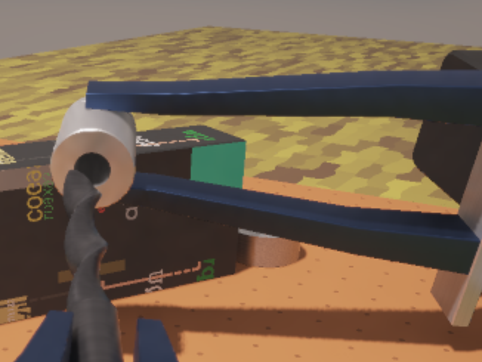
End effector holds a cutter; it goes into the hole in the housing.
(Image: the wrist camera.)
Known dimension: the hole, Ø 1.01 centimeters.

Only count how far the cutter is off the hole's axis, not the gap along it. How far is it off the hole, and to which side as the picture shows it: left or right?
2 mm to the left
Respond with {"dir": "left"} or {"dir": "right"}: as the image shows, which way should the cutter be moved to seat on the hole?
{"dir": "right"}
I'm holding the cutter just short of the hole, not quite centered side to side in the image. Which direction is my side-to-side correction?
Rightward.
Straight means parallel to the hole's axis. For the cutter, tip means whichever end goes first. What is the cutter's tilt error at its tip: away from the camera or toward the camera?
The tip is off by 2.0° toward the camera.
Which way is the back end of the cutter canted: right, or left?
It's canted right.
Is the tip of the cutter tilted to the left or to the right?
The tip is tilted to the left.
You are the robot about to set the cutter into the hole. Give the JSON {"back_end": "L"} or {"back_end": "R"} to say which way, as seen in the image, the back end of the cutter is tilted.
{"back_end": "R"}
